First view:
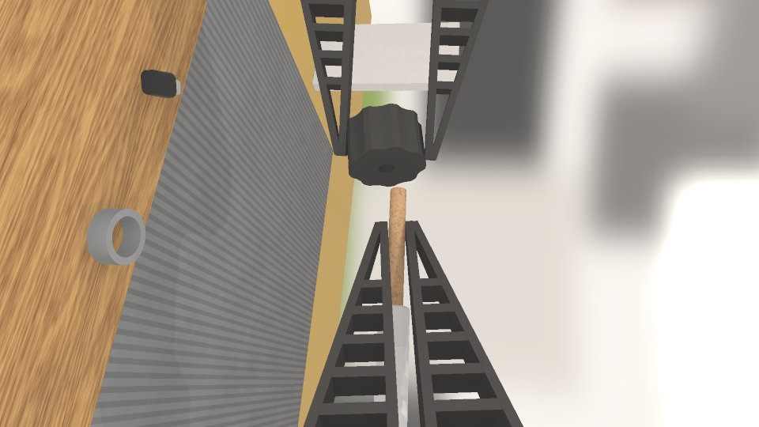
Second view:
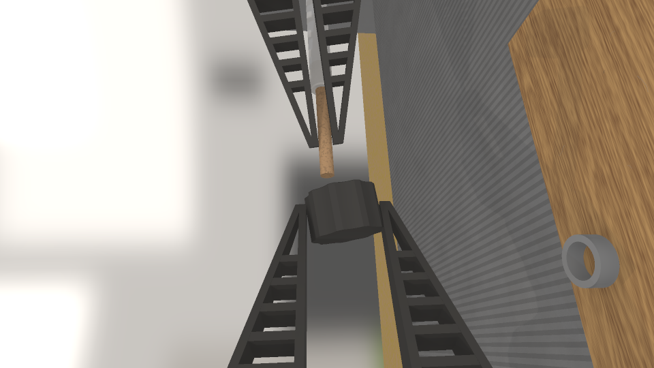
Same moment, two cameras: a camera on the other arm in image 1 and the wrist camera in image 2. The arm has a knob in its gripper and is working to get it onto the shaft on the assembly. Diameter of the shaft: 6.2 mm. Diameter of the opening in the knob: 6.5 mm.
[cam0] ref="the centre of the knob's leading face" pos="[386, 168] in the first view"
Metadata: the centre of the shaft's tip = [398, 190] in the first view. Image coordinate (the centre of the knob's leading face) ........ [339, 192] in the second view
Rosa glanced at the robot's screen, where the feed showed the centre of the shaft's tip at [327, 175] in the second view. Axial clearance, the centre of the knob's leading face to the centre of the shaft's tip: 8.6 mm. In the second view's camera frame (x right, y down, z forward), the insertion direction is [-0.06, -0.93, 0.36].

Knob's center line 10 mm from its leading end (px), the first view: [385, 146]
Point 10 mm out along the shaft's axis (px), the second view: [328, 196]
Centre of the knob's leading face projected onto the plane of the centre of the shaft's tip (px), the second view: [338, 173]
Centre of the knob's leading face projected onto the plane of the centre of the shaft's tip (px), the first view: [386, 188]
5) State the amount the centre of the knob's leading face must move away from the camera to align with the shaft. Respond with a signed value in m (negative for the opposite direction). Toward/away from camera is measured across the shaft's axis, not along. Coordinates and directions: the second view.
0.001
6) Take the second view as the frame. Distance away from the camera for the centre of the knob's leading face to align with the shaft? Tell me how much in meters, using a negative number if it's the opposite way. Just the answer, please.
0.001
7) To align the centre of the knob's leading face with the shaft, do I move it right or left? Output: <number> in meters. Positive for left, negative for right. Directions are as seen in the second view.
0.005
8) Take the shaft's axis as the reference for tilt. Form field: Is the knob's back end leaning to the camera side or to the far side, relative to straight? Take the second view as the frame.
The back end leans 3° to the far side.
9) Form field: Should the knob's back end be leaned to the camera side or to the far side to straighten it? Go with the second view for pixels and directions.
The back end should be leaned 3° to the camera side.
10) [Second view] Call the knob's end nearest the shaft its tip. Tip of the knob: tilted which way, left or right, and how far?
6° to the left
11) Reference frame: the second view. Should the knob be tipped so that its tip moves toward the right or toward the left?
Its tip should move toward the right.
